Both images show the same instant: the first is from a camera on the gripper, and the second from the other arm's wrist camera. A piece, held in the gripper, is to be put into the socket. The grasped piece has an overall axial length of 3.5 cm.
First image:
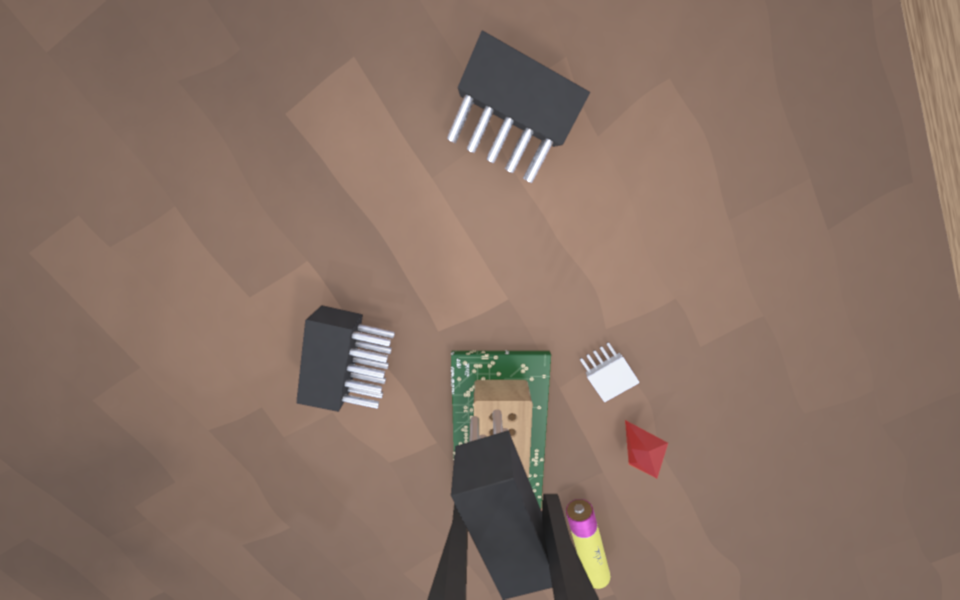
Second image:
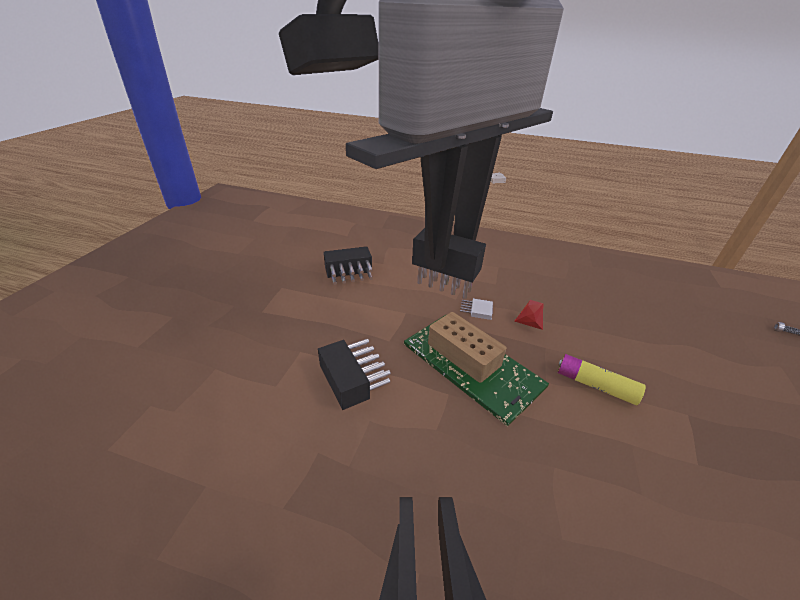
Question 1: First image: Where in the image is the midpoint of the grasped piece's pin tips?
(501, 452)
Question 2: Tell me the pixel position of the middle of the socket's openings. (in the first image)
(502, 448)
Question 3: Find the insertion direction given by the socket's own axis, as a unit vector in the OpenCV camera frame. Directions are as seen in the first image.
[0.00, -0.32, 0.95]
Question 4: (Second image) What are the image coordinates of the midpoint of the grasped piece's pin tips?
(443, 286)
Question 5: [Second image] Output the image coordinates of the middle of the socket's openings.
(467, 336)
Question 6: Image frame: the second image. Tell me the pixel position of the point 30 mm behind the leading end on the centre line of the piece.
(448, 247)
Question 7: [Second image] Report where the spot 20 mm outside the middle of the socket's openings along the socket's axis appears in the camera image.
(471, 314)
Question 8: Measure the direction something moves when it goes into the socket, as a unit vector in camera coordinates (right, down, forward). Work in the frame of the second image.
[-0.03, 0.79, 0.62]
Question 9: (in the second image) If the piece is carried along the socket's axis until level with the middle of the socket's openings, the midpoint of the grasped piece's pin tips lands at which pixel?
(439, 320)
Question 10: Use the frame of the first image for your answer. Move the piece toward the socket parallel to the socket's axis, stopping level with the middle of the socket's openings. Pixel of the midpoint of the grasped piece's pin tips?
(497, 402)
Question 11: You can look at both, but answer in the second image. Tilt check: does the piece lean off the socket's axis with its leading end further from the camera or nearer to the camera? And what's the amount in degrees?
0°
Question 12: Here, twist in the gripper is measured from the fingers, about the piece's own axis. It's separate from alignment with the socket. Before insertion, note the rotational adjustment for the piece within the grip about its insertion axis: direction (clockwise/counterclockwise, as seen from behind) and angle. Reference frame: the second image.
Clockwise, 20°
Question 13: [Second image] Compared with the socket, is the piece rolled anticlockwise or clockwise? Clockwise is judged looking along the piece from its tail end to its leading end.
anticlockwise
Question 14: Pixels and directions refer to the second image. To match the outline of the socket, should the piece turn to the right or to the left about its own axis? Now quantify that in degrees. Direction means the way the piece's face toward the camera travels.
left, 20°
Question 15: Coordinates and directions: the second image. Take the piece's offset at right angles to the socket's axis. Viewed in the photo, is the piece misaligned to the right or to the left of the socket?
Left
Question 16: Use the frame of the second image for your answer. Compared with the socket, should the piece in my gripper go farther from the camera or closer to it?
It should go closer to the camera.
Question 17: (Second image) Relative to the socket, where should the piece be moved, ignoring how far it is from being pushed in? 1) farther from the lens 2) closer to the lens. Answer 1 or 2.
2
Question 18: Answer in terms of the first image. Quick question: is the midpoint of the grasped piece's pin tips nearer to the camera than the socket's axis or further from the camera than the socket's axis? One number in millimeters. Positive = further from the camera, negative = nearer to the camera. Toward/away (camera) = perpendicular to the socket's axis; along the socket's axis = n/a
-23.6
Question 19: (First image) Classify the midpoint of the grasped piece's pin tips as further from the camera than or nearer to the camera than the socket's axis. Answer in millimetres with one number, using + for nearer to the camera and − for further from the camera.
+23.6
